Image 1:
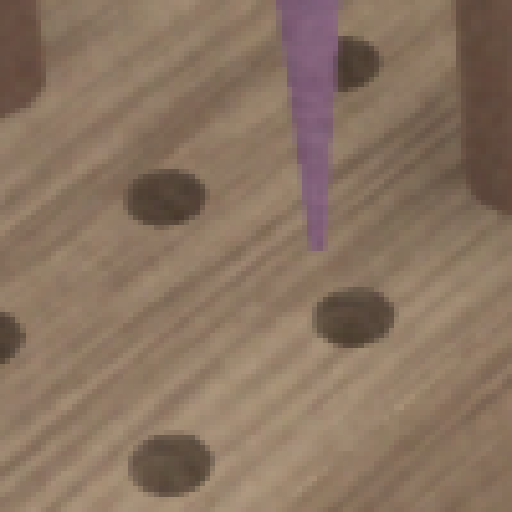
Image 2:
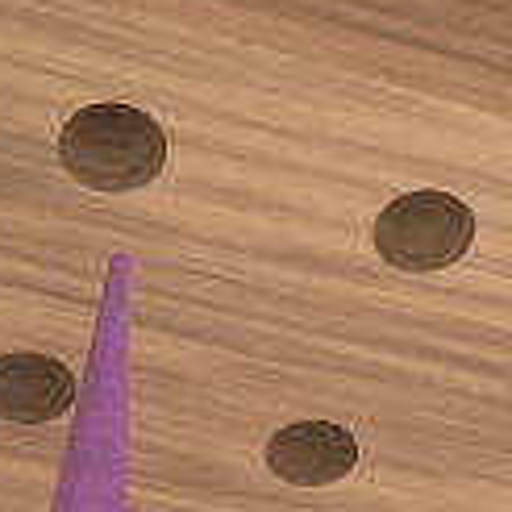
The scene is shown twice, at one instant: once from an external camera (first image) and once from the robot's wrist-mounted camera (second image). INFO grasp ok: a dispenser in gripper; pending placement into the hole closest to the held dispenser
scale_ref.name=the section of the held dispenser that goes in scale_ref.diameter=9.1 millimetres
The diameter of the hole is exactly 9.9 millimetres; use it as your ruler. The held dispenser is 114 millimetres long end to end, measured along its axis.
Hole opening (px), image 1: (353, 317)
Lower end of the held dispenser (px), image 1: (317, 246)
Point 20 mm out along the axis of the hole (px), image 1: (343, 194)
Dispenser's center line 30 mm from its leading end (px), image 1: (309, 39)
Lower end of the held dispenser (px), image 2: (120, 260)
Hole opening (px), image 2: (112, 148)
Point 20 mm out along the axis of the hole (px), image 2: (113, 300)
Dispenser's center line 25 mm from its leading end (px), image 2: (95, 463)
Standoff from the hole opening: 11 mm
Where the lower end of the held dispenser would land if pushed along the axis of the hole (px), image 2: (119, 181)
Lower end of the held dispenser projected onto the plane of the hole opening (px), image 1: (323, 311)

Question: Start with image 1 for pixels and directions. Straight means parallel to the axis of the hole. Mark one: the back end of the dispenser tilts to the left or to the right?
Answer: right

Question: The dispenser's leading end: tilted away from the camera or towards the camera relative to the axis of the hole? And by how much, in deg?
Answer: Towards, 4°

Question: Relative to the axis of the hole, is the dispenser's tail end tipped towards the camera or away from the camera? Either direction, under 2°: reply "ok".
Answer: Away

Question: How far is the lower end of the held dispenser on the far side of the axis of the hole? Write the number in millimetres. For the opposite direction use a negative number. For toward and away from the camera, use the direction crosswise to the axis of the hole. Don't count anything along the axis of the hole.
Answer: 1

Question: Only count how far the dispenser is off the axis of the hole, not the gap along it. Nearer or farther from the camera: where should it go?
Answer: nearer

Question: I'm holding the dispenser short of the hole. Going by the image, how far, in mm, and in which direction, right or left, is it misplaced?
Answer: 3 mm, left

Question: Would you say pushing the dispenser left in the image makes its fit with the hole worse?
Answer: Yes

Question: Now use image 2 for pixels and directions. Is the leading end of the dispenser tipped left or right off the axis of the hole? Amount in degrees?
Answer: Right, 5°

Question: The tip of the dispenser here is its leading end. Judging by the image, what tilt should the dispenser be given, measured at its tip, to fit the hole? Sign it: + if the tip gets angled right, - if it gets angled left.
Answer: -5°
